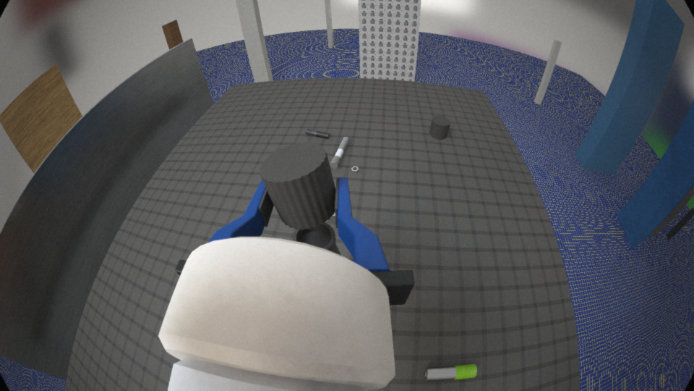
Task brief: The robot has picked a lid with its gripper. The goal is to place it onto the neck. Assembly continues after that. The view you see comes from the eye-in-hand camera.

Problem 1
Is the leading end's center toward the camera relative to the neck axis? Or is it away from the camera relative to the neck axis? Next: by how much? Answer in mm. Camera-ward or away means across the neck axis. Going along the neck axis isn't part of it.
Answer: Toward, 3.3 mm
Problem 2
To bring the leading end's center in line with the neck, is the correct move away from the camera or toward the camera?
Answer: Away
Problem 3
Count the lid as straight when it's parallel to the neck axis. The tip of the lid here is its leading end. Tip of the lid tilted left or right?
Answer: Right
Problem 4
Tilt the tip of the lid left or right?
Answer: Left
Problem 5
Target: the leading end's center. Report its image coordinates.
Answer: (308, 206)
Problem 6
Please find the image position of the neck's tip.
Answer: (313, 235)
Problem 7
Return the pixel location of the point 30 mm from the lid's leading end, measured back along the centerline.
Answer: (292, 160)
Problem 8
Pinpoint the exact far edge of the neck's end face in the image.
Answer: (311, 221)
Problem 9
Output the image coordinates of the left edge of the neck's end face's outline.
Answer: (293, 238)
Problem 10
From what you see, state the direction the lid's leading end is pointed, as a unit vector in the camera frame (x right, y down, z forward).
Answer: [0.16, 0.74, 0.65]
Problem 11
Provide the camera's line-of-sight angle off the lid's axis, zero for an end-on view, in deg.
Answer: 50°
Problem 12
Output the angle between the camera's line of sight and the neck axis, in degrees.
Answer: 40°
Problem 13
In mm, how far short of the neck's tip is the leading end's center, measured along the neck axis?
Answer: 28.8 mm
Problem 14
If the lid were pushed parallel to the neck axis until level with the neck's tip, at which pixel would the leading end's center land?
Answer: (313, 239)
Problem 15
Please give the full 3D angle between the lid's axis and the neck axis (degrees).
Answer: 9°
